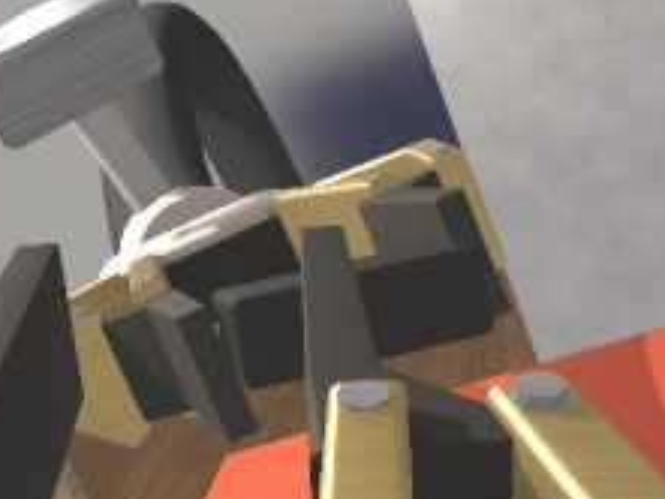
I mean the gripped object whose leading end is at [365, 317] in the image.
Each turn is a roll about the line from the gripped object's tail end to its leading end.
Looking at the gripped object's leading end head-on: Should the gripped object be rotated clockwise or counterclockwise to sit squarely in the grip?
counterclockwise
